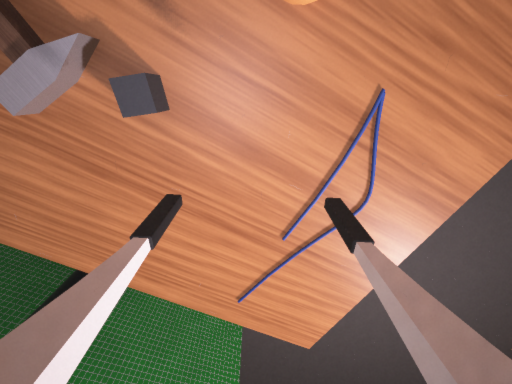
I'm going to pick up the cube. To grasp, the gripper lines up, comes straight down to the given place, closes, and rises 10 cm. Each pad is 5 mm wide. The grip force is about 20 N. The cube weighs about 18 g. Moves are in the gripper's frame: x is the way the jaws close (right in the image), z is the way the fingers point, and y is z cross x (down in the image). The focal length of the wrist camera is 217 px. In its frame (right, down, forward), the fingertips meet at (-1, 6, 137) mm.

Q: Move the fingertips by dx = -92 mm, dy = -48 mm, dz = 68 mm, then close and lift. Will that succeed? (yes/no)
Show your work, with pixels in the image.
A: Open fingertips: (87, 107) and (198, 109)
Their height above the table: 12 mm
Way in: clear.
The fingers overlap it by 15 mm from their tips.
Width at the pads: 27 mm
Once gripped, the pads press on it head-on.
Weight: about 18 g
Center of mass: (142, 95), 11 mm horizontally from the middle of where it's gripped
The pads can hold that.
Answer: yes

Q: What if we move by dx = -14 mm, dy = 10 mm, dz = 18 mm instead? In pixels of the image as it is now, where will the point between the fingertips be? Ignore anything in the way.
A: (234, 201)

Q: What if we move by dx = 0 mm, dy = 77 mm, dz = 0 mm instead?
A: (251, 288)

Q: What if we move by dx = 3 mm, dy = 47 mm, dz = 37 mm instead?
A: (255, 228)

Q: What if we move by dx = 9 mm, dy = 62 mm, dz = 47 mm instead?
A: (261, 236)

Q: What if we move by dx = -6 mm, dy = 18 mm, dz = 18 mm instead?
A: (245, 210)

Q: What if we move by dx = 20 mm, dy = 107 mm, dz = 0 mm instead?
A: (274, 314)

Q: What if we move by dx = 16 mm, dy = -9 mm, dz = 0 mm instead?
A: (279, 189)

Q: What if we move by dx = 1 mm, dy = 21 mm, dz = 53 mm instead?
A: (255, 194)
